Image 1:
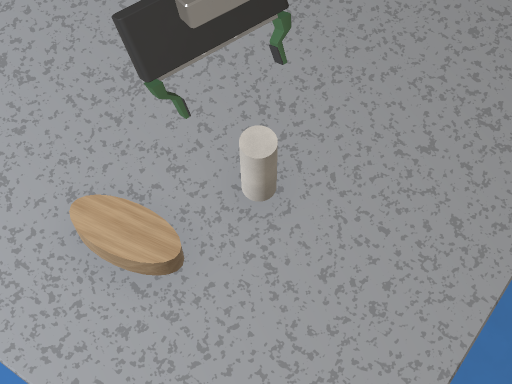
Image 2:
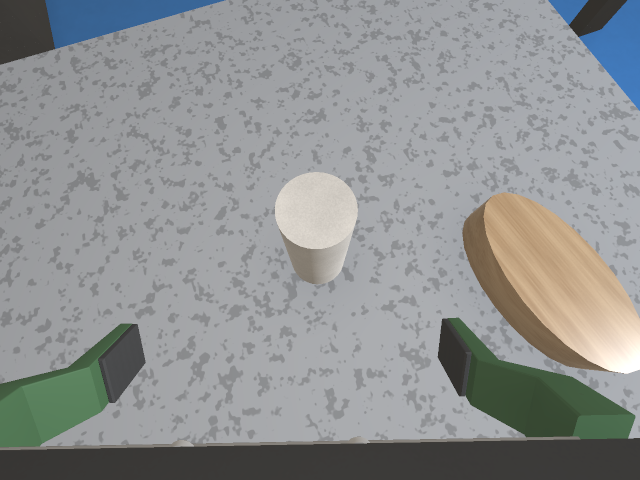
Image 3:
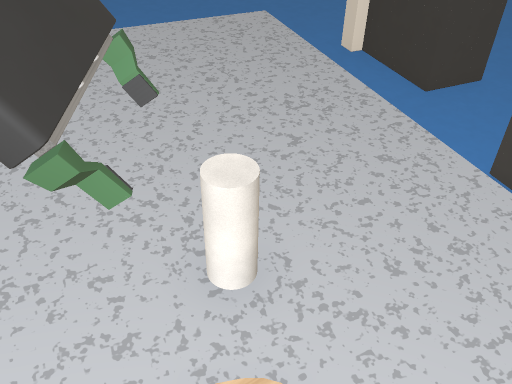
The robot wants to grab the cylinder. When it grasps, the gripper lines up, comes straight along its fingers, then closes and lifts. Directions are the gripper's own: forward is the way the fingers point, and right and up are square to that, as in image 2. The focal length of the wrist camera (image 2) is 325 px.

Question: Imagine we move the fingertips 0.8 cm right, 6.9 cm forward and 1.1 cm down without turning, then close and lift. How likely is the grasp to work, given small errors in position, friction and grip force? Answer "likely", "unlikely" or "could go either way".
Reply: unlikely

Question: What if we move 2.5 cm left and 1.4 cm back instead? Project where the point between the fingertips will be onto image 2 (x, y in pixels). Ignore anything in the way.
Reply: (205, 370)

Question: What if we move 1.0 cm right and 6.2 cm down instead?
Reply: (323, 472)

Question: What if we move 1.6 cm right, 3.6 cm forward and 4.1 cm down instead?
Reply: (333, 367)

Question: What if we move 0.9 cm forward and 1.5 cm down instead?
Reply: (294, 360)
